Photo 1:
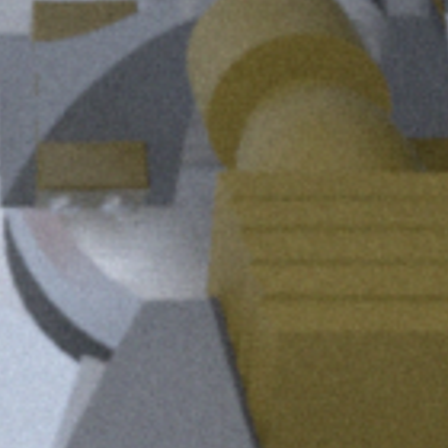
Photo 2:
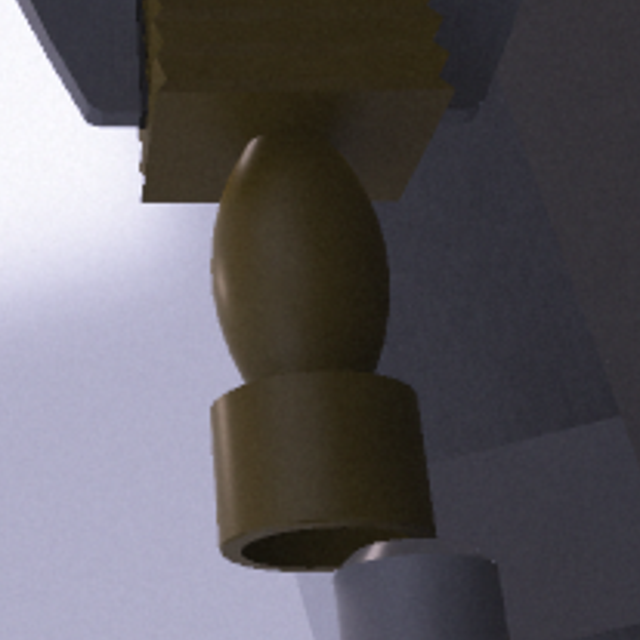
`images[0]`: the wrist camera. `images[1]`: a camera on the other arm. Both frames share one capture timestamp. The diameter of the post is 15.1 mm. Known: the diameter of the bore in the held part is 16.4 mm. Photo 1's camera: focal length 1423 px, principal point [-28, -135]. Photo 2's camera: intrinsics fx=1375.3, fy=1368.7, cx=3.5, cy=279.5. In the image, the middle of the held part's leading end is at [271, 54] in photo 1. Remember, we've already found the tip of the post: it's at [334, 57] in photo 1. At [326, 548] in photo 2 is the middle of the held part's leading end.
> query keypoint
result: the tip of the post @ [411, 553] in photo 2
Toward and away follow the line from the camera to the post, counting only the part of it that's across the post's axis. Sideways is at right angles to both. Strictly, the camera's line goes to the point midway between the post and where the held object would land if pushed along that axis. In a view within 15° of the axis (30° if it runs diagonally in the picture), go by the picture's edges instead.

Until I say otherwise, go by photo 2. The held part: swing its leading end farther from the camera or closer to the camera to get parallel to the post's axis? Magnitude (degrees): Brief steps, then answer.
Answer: Leading end at [326, 548]
50 mm back along its center line: [282, 106]
If it were straight, that would be at [280, 111]
The difference has a component of 4.2 px closer to the camera
At about 4.81 px/mm, that's 4.2 / 4.81 = 0.9 mm
Its tail end leans asin(0.9 / 50) = 1° that way, so its leading end points farther from the camera
Final answer: closer, 1 degree
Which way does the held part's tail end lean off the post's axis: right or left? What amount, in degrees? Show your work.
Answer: Leading end at [326, 548]
50 mm back along its center line: [282, 106]
If it were straight, that would be at [280, 111]
The difference has a component of 2.3 px right
At about 9.16 px/mm, that's 2.3 / 9.16 = 0.3 mm
Its tail end leans asin(0.3 / 50) = 0° that way
Final answer: 0 degrees
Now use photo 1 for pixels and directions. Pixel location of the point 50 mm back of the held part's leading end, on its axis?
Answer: [391, 326]
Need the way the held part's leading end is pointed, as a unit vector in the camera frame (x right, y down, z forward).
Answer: [-0.01, -0.35, 0.94]
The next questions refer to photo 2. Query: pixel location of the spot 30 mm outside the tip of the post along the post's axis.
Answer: [374, 272]
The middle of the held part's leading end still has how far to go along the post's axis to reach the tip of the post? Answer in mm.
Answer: 0.7 mm
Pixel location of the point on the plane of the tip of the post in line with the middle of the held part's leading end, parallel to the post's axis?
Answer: [327, 555]
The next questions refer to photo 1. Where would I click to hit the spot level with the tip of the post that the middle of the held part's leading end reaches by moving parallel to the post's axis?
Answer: [270, 51]
